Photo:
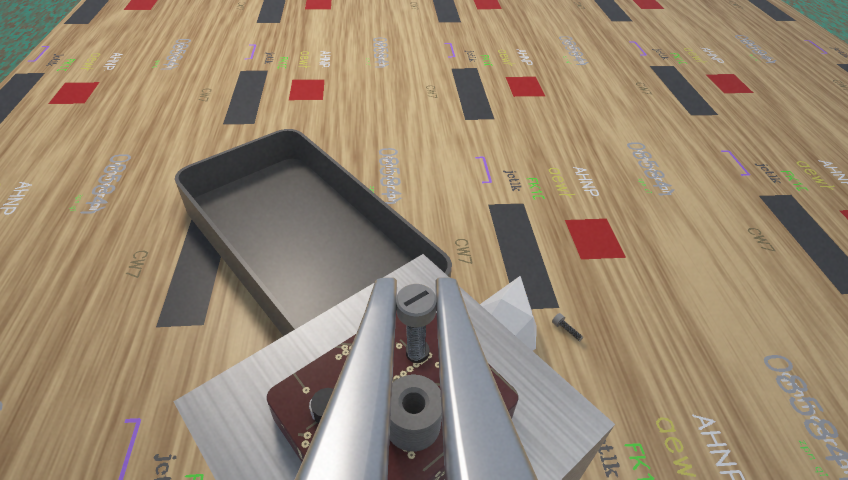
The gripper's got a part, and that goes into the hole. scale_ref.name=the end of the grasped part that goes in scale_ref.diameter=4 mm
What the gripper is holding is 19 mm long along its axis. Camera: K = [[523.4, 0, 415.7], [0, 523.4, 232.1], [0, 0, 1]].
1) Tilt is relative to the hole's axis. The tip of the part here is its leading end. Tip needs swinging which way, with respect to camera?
Toward the camera.
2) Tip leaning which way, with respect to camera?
Away from the camera.
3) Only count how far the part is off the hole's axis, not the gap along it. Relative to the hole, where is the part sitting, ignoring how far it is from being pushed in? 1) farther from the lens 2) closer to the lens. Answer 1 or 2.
1
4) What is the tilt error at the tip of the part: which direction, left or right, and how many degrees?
Right, 2°
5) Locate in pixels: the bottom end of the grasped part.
[416, 352]
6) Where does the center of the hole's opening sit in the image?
[413, 401]
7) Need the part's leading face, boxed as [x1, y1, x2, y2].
[406, 344, 425, 360]
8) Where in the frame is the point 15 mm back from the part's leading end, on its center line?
[416, 311]
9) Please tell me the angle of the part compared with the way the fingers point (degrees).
73 degrees
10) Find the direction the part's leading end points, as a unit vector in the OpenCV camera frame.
[0.00, 0.69, 0.72]
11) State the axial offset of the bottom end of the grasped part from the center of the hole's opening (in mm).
19.9 mm
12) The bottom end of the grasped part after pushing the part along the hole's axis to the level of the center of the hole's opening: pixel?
[413, 398]
